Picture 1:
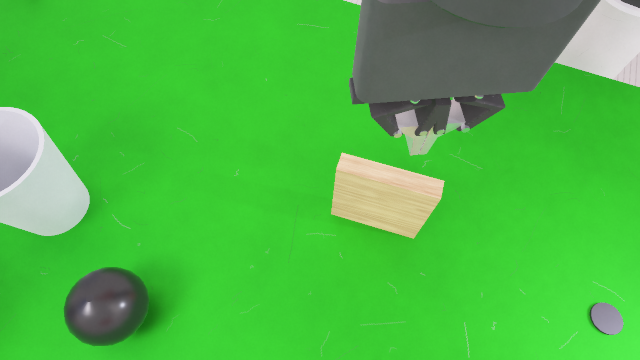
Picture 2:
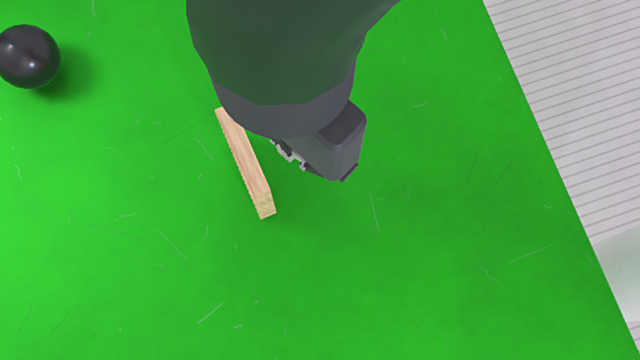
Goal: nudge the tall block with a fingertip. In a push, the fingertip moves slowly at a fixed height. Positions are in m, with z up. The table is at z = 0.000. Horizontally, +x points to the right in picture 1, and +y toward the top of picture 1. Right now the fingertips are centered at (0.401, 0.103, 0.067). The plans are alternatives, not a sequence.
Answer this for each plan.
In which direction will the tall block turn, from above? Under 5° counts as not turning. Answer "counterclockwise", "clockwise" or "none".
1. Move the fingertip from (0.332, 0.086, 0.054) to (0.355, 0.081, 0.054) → none
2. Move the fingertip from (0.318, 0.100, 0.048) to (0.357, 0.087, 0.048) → none
